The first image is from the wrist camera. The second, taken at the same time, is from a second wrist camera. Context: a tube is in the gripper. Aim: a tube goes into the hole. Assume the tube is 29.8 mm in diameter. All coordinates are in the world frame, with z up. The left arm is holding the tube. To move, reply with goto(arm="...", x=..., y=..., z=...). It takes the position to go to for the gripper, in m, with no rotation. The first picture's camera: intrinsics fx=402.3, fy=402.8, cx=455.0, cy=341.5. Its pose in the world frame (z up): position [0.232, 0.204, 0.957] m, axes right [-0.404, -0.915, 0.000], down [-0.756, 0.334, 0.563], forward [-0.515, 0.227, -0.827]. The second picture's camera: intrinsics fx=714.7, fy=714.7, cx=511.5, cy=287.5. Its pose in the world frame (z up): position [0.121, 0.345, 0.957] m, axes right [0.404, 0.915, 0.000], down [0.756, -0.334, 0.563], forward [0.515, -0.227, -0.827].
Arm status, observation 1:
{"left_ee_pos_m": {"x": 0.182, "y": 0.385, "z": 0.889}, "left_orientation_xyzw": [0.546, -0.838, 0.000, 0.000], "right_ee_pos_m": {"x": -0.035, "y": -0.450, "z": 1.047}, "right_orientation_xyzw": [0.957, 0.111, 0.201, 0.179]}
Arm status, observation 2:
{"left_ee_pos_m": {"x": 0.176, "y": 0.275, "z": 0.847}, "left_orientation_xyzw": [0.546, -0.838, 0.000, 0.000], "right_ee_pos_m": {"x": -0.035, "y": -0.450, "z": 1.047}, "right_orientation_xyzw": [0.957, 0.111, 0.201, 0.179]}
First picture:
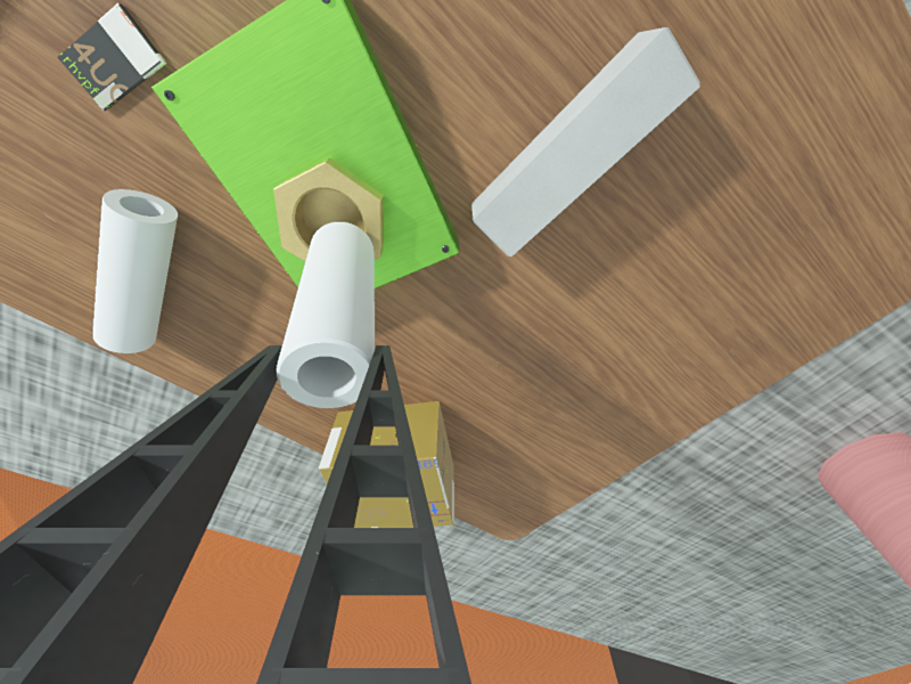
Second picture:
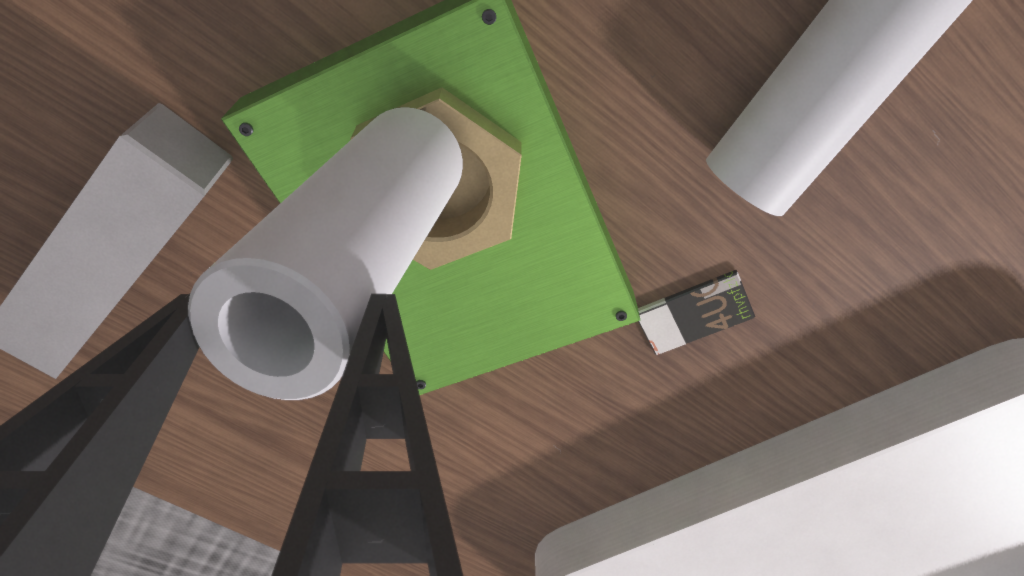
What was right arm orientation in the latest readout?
[0.957, 0.111, 0.201, 0.179]
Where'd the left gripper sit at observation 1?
{"x": 0.182, "y": 0.385, "z": 0.889}
